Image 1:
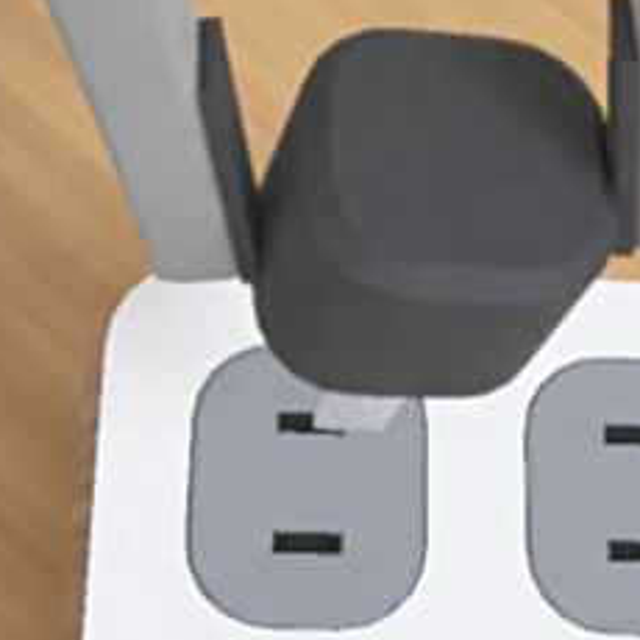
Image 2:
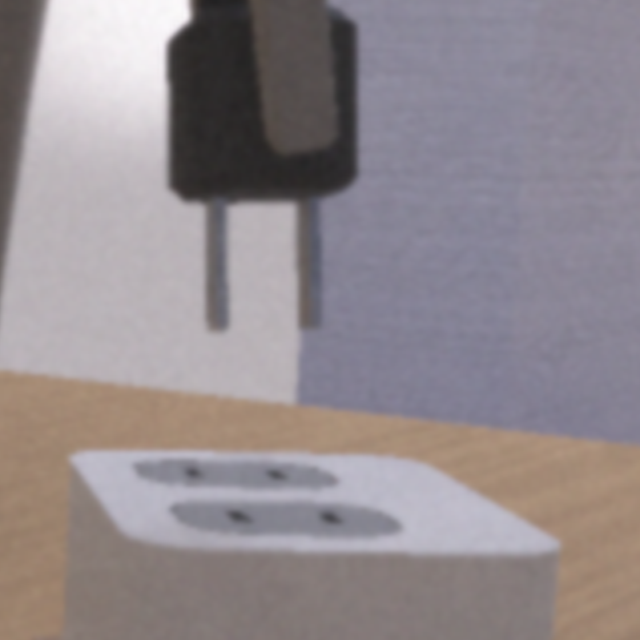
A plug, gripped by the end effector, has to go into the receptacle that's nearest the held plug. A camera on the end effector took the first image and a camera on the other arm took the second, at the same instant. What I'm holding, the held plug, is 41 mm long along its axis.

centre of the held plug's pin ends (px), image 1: [344, 358]
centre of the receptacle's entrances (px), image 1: [309, 482]
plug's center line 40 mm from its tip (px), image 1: [463, 159]
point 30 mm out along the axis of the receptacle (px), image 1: [335, 383]
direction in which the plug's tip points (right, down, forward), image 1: [-0.32, 0.45, 0.83]
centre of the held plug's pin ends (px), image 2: [263, 331]
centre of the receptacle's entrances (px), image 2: [285, 517]
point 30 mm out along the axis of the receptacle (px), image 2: [298, 297]
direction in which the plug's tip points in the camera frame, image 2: [0.02, 1.00, 0.04]
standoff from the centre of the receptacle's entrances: 25.3 mm
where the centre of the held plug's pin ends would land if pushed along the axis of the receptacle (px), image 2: [253, 515]
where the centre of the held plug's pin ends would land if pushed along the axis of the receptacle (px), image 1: [321, 443]
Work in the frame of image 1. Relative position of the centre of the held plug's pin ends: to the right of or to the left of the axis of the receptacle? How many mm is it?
right, 0.2 mm
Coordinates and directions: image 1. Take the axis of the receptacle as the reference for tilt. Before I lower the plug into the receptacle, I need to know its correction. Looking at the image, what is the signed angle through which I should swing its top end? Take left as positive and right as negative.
7°
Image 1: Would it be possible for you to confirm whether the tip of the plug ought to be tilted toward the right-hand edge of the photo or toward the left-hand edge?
It ought to be tilted toward the right-hand edge.
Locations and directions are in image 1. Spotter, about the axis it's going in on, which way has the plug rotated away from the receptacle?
Counterclockwise
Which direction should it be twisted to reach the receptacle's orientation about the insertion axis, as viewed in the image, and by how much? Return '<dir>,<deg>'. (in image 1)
clockwise,3
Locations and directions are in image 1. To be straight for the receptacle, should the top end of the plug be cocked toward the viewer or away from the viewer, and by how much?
Toward the viewer, 4°
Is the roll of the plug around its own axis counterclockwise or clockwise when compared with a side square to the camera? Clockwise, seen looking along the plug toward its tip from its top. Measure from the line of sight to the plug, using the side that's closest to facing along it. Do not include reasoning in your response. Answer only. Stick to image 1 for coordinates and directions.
counterclockwise
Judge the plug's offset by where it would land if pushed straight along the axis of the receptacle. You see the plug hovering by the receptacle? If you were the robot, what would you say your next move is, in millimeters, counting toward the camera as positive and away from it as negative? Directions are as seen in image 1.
+4.3 mm
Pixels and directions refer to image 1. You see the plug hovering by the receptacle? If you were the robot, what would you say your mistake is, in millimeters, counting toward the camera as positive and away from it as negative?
-4.3 mm
